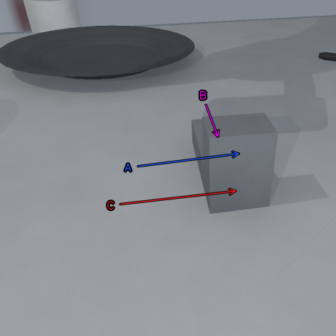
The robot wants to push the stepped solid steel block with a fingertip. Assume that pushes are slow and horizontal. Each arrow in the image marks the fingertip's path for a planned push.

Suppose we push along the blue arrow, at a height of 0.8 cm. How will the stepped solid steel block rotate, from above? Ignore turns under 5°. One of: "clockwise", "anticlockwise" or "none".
clockwise
